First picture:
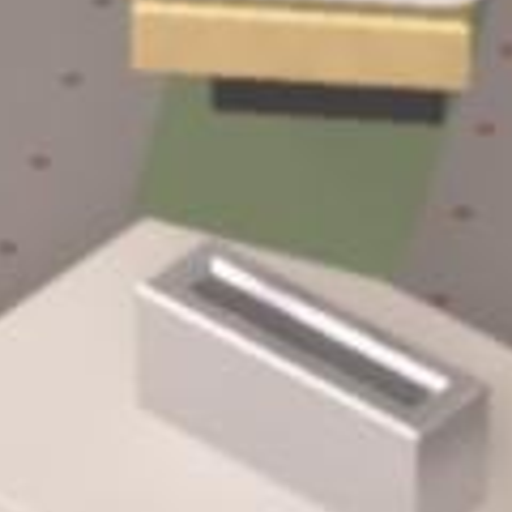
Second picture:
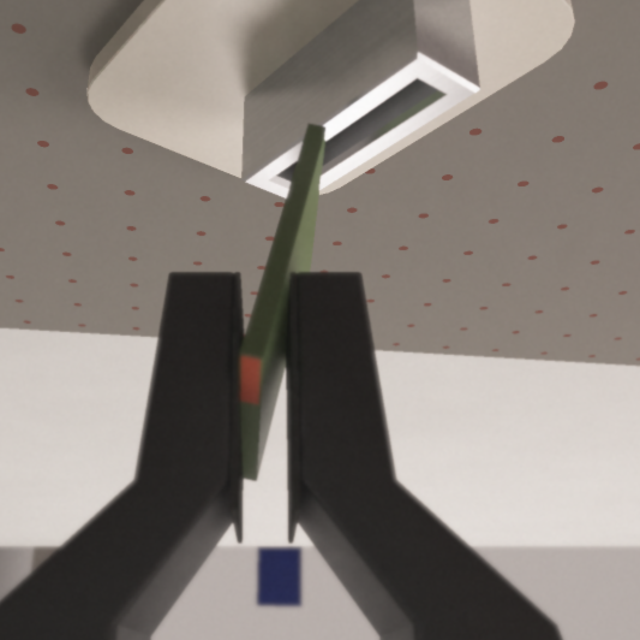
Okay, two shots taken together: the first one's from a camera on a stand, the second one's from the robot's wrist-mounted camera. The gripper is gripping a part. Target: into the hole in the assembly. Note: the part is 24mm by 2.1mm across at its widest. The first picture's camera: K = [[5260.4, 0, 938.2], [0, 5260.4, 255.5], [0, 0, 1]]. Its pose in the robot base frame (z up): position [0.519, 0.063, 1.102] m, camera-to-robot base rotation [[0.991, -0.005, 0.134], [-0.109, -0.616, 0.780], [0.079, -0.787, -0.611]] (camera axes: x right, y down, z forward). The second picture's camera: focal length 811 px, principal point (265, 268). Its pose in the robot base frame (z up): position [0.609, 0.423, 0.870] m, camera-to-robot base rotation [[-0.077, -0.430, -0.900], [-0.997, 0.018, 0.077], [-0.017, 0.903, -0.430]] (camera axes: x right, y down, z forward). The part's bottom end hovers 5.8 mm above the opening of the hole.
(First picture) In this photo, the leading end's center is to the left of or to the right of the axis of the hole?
left
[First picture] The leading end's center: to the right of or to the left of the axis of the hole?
left
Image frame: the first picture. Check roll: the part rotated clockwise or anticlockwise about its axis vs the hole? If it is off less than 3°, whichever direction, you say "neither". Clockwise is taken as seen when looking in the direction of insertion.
anticlockwise
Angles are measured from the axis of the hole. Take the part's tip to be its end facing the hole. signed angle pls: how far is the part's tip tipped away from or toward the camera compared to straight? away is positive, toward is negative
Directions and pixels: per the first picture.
-11.3°
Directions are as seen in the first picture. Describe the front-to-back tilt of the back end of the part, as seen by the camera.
Leaning away from the camera
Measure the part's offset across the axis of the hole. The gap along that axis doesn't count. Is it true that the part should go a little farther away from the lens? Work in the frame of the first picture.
No
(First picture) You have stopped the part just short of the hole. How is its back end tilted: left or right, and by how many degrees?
Right, 15.5°
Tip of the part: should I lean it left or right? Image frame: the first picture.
Right.
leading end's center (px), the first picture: (263, 245)
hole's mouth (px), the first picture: (311, 332)
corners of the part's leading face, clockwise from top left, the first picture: (129, 204), (397, 275), (397, 286), (127, 214)
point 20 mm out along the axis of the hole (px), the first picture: (312, 148)
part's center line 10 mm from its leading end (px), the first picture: (295, 145)
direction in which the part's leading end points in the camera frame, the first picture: [-0.32, 0.86, 0.40]
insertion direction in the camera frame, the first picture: [-0.08, 0.79, 0.61]
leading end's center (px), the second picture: (310, 200)
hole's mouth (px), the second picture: (350, 141)
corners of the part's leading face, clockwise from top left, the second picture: (308, 122), (327, 125), (311, 265), (295, 262)
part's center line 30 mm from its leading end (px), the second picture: (253, 408)
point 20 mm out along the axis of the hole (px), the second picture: (355, 292)
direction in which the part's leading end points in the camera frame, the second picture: [0.22, -0.74, 0.64]
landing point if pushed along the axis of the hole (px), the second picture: (309, 160)
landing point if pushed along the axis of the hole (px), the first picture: (263, 297)
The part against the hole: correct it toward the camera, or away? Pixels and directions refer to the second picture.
toward the camera
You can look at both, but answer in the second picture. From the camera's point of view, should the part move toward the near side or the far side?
Toward the near side.
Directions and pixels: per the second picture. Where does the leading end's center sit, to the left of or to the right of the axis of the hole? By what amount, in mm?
left, 5.0 mm
